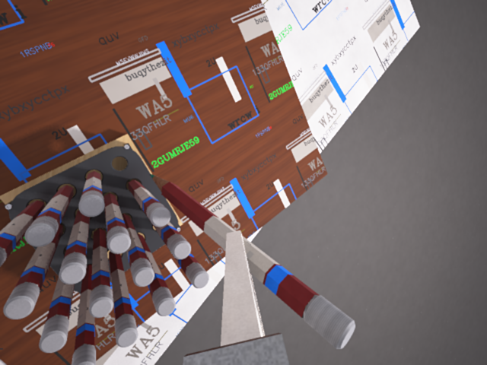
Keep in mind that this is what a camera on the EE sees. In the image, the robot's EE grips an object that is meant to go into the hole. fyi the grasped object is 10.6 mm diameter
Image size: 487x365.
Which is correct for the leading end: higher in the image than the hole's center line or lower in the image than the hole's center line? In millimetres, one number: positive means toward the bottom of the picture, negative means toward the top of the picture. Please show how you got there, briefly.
Leading end at [150, 174], hole at [119, 163]
Gap along the axis ≈ 70.9 mm
Pushed straight in, it lands at [137, 166]
Its miss has a component of 3.4 px toward the bottom of the picture
Scale that way ≈ 1.12 px/mm
Offset = 3.4 / 1.12 = 3.0 mm
So: 3.0
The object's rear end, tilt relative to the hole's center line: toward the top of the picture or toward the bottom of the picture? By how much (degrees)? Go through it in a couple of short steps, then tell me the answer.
Leading end at [150, 174]
50 mm back along its center line: [190, 207]
If it were straight, that would be at [167, 184]
The difference has a component of 25.6 px toward the bottom of the picture
At about 1.83 px/mm, that's 25.6 / 1.83 = 14.0 mm
Its rear end leans asin(14.0 / 50) = 16° that way, so its leading end points toward the top of the picture
So: Down, 16 degrees
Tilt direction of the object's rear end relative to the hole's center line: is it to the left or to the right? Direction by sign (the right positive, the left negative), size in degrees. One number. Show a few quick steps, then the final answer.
Leading end at [150, 174]
50 mm back along its center line: [190, 207]
If it were straight, that would be at [167, 184]
The difference has a component of 23.6 px to the right
At about 1.86 px/mm, that's 23.6 / 1.86 = 12.7 mm
Its rear end leans asin(12.7 / 50) = 15° that way, so its leading end points to the left
So: 15
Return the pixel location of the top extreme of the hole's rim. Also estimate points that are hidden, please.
[119, 156]
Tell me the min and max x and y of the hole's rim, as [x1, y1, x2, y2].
[111, 156, 127, 170]
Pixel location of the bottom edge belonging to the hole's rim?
[120, 170]
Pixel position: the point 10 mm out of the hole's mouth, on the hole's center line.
[120, 164]
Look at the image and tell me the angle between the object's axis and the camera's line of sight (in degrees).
33 degrees
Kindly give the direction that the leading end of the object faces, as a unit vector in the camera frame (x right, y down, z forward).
[-0.67, -0.36, 0.65]
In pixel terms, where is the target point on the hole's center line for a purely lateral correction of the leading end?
[127, 171]
